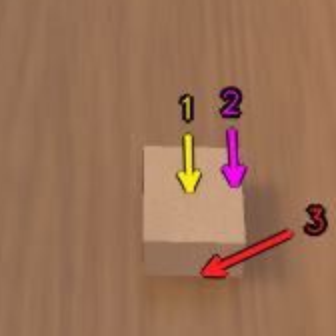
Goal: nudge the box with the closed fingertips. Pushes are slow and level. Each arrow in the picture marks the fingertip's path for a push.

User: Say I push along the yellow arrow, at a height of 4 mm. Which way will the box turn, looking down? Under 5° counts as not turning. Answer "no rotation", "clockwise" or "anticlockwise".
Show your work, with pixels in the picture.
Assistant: The push goes from (188, 137) to (189, 189).
In the picture, it goes mostly down.
The center of mass is at (191, 210). Projected to the push's height, it's at (191, 221).
The push's line passes through the center of mass.
Pushing down, through the center of mass, slides it with almost no turn.
Answer: no rotation
